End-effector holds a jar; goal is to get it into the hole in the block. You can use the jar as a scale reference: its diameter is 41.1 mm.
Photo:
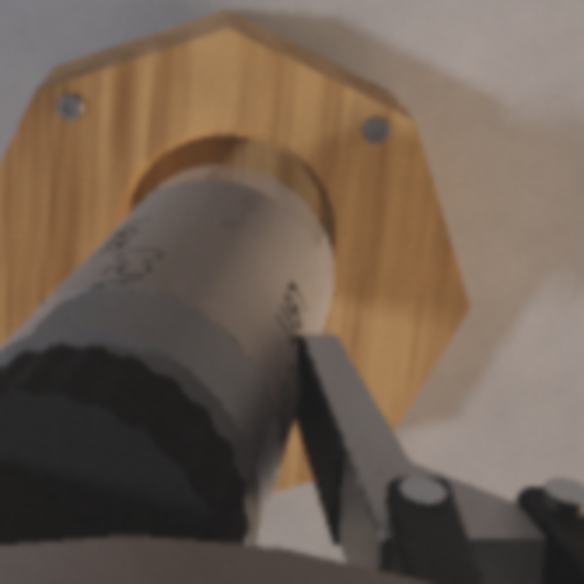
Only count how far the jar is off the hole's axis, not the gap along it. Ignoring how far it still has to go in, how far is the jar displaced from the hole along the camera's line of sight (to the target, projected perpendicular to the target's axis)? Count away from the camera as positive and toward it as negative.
-8 mm
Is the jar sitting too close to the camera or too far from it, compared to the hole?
Too close
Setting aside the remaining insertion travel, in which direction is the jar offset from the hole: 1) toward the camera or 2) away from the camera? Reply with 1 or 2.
1
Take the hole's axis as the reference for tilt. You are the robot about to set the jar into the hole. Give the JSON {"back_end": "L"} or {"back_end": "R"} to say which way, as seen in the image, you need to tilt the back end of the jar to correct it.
{"back_end": "R"}
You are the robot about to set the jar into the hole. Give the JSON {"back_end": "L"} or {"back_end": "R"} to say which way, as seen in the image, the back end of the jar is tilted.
{"back_end": "L"}
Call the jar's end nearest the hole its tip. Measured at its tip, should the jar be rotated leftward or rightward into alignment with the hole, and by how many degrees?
Leftward, 13°
